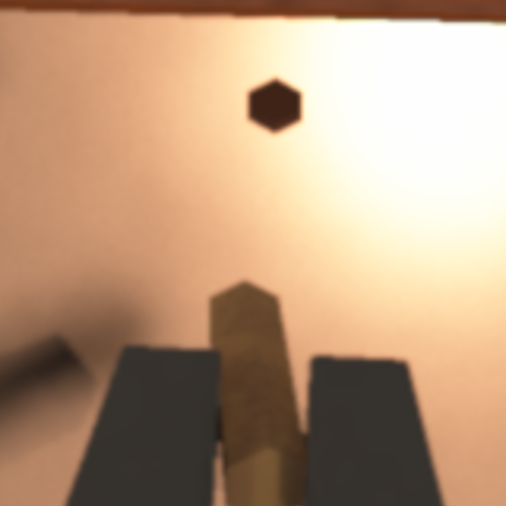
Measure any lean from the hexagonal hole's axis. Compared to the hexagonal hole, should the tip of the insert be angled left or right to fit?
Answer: Right.

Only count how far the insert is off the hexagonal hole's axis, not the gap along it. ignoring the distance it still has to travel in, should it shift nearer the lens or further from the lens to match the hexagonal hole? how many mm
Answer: further from the lens, 2 mm

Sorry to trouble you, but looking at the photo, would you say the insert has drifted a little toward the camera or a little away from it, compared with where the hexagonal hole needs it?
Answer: toward

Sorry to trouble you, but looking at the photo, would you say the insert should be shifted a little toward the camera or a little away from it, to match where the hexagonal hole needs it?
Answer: away

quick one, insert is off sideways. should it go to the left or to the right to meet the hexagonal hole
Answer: to the right

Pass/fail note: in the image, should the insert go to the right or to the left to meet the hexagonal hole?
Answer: To the right
